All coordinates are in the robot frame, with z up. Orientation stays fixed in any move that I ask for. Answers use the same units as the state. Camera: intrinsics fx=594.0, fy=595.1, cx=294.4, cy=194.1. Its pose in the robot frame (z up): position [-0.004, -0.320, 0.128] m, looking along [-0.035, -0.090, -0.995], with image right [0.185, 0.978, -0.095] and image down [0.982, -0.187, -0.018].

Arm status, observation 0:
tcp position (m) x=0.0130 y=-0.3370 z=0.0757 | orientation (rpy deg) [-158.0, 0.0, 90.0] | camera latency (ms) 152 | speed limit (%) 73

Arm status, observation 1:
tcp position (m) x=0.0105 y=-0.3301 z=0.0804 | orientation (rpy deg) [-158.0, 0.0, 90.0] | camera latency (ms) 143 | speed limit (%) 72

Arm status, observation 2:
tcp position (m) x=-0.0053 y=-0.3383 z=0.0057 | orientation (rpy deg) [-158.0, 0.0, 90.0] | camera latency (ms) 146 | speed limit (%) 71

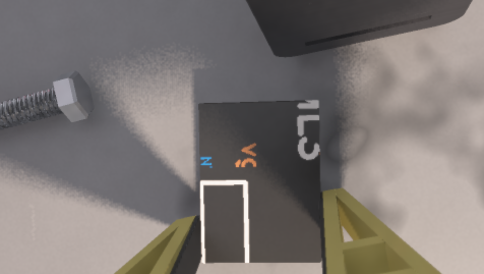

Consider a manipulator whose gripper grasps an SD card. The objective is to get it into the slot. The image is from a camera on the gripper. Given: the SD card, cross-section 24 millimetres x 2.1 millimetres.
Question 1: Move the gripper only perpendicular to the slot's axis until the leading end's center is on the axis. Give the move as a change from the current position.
x=0.0000 y=0.0235 z=0.0018
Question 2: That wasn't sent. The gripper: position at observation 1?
x=0.0105 y=-0.3301 z=0.0804
